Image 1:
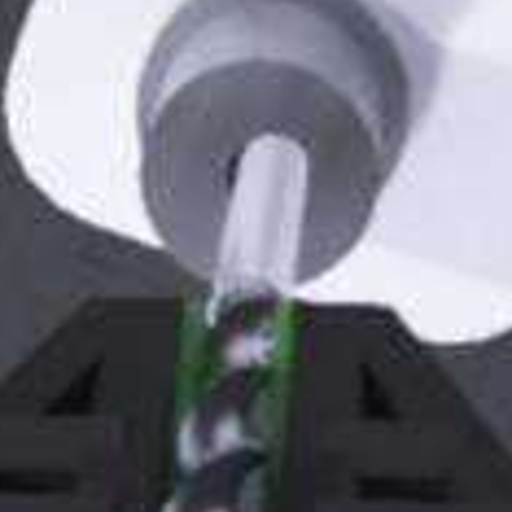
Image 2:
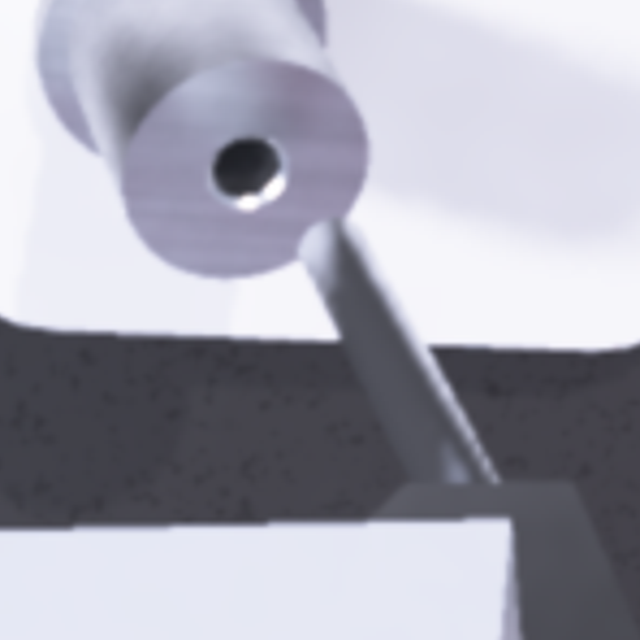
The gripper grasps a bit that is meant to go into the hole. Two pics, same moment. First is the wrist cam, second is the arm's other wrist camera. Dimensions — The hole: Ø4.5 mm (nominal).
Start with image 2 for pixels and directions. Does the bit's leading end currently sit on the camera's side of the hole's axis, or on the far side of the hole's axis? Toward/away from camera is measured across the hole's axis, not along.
far side
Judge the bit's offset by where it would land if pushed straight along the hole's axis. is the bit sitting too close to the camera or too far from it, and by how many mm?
too far from the camera, 2.2 mm
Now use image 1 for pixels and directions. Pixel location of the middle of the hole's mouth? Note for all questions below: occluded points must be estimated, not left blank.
(259, 177)
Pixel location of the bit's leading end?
(274, 165)
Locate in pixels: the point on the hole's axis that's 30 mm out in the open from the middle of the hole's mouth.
(229, 325)
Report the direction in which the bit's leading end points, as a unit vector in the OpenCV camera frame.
[-0.01, -0.16, 0.99]
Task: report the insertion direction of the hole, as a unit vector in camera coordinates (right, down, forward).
[0.00, -0.16, 0.99]
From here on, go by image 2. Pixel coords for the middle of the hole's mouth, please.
(247, 171)
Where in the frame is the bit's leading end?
(330, 244)
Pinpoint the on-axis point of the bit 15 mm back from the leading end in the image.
(401, 380)
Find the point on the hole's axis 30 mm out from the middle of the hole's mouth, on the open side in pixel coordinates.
(381, 444)
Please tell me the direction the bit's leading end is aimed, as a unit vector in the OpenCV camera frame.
[-0.37, -0.48, 0.80]
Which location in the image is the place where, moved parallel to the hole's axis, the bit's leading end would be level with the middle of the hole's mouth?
(296, 178)
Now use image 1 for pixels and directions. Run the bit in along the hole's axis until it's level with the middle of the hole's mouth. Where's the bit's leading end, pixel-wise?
(280, 132)
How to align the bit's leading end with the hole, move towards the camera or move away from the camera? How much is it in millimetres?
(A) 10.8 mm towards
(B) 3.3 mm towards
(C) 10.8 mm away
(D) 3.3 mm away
D
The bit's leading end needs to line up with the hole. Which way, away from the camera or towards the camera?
away
